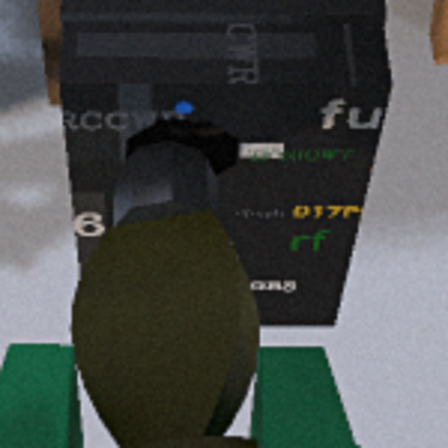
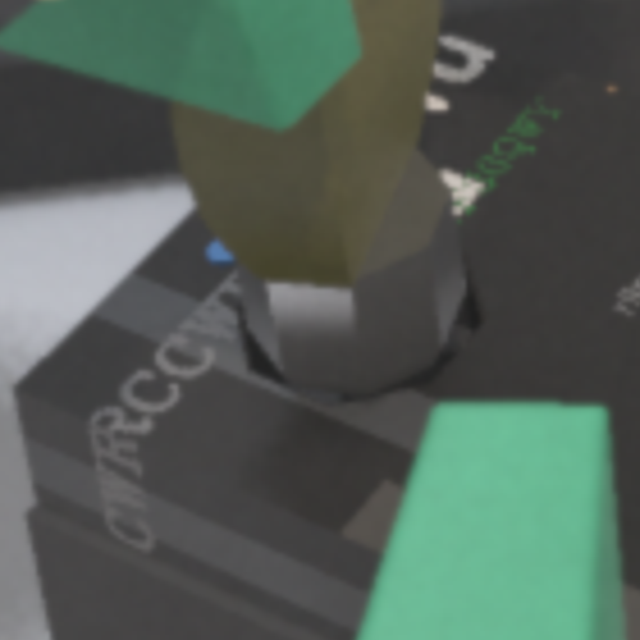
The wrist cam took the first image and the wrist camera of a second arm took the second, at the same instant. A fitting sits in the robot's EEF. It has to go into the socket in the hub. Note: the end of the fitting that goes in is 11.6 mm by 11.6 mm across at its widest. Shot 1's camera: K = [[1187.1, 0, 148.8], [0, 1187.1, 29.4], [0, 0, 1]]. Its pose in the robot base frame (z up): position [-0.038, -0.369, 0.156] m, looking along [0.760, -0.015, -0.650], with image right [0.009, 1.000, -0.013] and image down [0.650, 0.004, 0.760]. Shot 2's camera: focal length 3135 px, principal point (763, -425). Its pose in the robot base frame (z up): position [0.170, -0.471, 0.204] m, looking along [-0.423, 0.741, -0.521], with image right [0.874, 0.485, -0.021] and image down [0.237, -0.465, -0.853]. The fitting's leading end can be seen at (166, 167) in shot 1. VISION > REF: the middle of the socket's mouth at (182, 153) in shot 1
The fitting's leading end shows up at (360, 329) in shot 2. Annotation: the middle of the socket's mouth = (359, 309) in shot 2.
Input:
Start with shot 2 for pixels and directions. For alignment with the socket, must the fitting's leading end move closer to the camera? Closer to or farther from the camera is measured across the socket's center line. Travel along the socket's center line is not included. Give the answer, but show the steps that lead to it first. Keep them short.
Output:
Shot 2: tip at (360, 329), socket at (359, 309)
Shot 1: tip at (166, 167), socket at (182, 153)
Let g be the gap along the axis, d the offset away from shot 2's camera, and s the offset to the right in shot 2
s ≈ -0.1 mm
In shot 2 it looks -1.1 mm out along the axis: 0.72 g + 0.69 d = -1.1
In shot 1 it looks 1.6 mm out along the axis: 0.82 g - 0.36 d + 0.44 s = 1.6
Solving: g = 0.9 mm, d = -2.5 mm
Final answer: No
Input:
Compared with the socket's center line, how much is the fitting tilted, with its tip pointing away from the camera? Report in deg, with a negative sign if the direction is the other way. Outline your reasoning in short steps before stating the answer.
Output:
If it were straight, the fitting would be seen about 46° from end-on
It's seen about 47° from end-on
Its back end leans 47 - 46 = 1° farther from the camera, so its tip points closer to the camera
Final answer: -1
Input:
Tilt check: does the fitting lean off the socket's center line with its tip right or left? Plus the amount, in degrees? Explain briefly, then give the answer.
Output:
Tip at (360, 329)
10 mm back along its center line: (339, 196)
If it were straight, that would be at (345, 198)
The difference has a component of 5.8 px left
At about 18.21 px/mm, that's 5.8 / 18.21 = 0.3 mm
Its back end leans asin(0.3 / 10) = 2° that way, so its tip points right
Final answer: 2 degrees right
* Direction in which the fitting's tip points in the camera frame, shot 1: [0.01, -0.73, 0.68]
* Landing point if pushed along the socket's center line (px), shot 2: (362, 341)
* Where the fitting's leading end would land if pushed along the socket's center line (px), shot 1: (166, 161)
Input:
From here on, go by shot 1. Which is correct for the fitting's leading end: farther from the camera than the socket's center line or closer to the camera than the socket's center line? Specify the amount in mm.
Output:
1.6 mm farther
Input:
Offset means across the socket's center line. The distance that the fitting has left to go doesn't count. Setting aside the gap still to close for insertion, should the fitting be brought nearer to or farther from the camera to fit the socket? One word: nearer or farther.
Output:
nearer
